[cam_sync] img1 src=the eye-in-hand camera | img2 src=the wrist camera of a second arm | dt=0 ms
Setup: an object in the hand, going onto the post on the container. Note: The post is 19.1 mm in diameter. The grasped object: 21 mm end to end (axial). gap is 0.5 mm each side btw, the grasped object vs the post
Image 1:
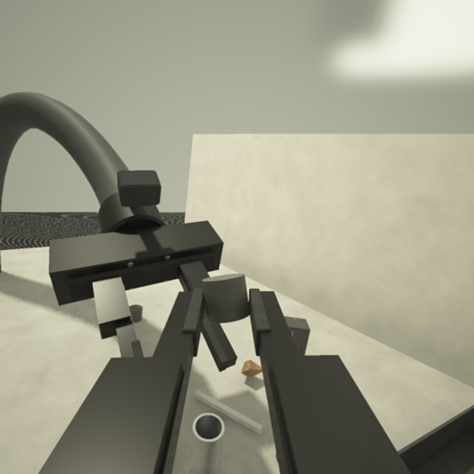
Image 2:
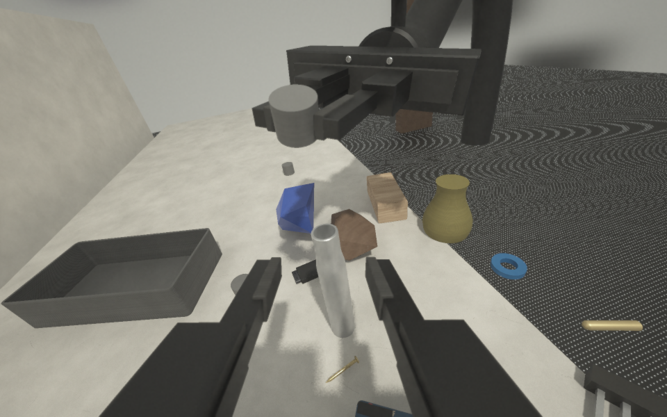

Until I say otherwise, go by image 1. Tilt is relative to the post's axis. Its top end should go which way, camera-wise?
Toward the camera.
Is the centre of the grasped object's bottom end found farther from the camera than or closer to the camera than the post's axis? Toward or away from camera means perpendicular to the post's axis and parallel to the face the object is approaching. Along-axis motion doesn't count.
farther
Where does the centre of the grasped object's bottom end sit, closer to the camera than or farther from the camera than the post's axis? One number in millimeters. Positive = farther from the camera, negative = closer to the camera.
2.6
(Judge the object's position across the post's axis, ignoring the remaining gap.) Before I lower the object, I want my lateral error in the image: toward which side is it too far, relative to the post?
The right.
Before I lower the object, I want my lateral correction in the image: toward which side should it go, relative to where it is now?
The left.
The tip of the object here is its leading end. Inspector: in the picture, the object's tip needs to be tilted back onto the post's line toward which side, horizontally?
Left
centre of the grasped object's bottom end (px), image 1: (228, 316)
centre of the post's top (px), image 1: (208, 426)
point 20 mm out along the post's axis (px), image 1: (212, 398)
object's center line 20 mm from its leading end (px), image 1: (223, 279)
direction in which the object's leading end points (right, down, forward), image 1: [0.14, 0.99, -0.02]
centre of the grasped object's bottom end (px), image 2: (298, 133)
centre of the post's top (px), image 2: (324, 231)
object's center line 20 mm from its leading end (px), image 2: (293, 99)
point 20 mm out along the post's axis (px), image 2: (319, 208)
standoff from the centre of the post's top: 70.3 mm
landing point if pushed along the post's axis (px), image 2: (319, 233)
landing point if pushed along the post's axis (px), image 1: (213, 423)
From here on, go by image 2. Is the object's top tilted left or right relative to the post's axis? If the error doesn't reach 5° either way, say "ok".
ok
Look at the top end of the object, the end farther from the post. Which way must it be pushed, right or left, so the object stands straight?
Left
